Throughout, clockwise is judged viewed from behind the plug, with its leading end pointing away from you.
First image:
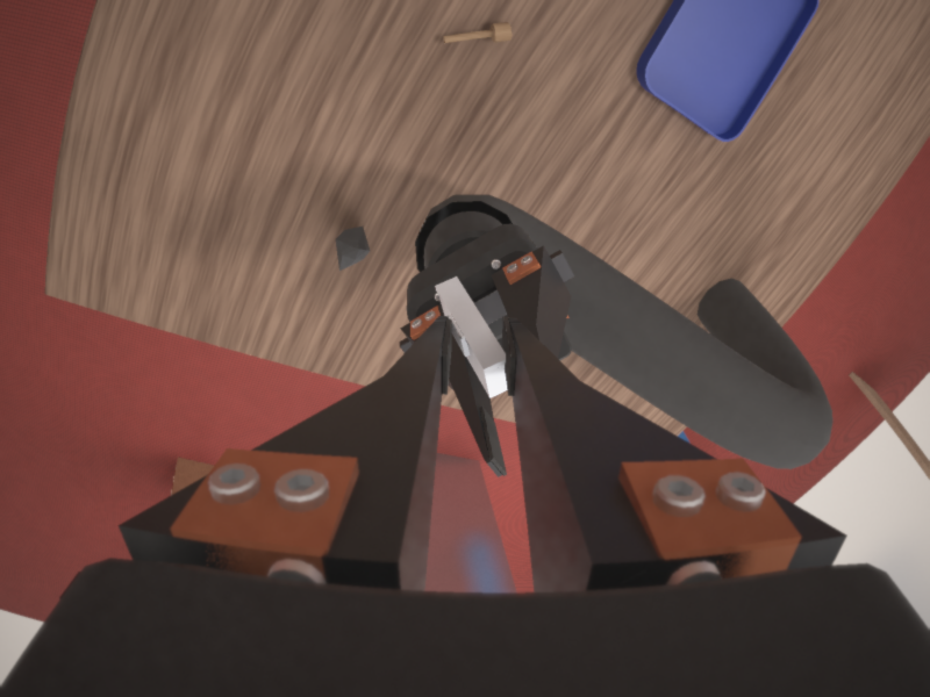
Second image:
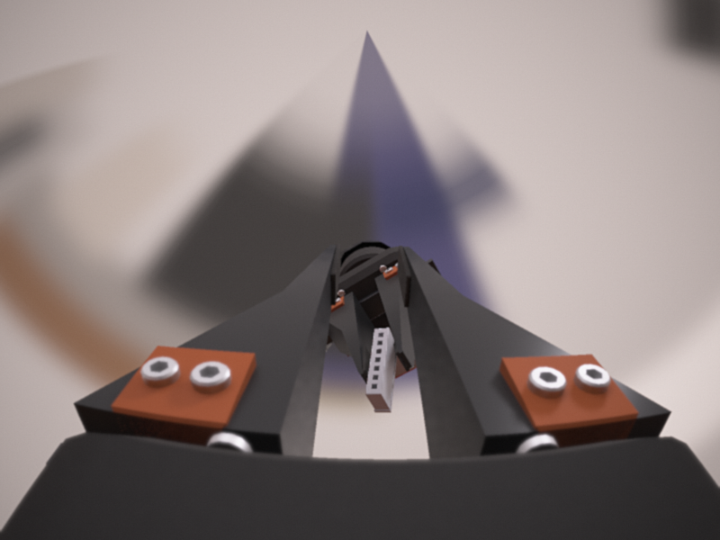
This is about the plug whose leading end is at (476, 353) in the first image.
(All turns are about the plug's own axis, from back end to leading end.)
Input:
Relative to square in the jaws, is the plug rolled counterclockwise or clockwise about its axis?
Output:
counterclockwise
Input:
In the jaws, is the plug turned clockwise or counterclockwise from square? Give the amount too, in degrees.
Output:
counterclockwise, 26°
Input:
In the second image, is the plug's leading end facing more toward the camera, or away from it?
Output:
toward
